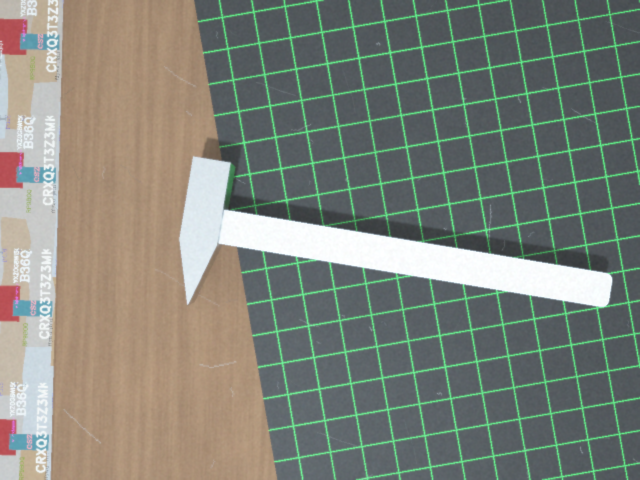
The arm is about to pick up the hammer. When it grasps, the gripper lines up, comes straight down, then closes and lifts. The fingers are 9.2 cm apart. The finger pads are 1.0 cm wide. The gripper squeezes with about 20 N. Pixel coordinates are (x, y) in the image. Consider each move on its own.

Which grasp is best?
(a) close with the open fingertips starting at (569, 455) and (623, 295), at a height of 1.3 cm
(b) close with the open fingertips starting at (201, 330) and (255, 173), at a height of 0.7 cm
(b)
